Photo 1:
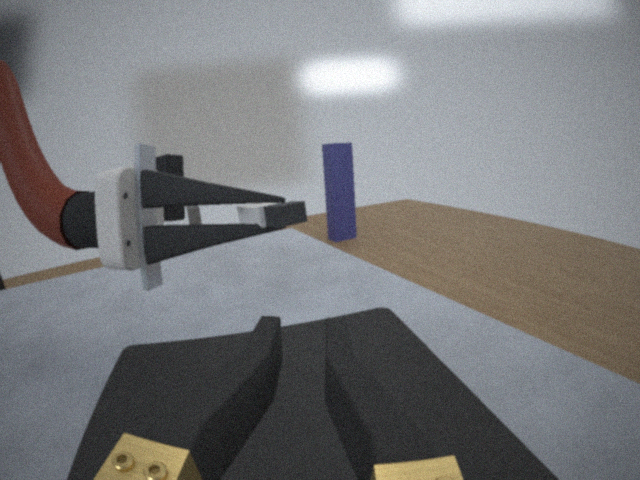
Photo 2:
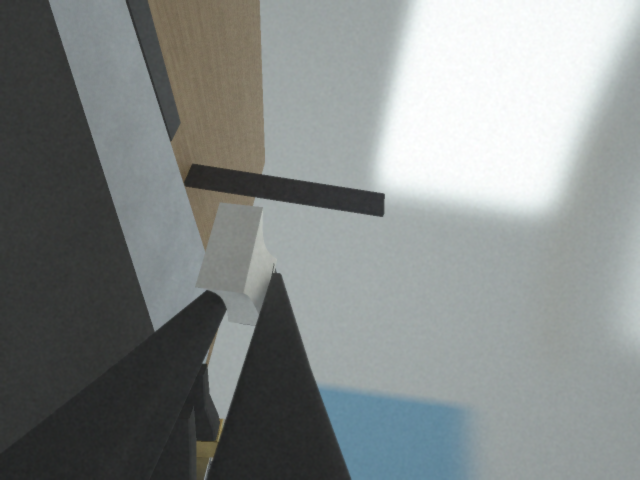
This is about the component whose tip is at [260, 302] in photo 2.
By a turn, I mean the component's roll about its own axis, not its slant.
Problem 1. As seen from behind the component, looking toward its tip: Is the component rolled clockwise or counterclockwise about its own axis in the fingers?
Clockwise

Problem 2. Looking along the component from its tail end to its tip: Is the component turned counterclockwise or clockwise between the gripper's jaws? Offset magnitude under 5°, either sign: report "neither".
Clockwise

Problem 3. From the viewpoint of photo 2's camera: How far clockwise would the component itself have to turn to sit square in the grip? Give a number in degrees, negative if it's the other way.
-7

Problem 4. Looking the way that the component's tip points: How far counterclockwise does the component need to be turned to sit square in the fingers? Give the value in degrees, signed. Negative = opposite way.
7
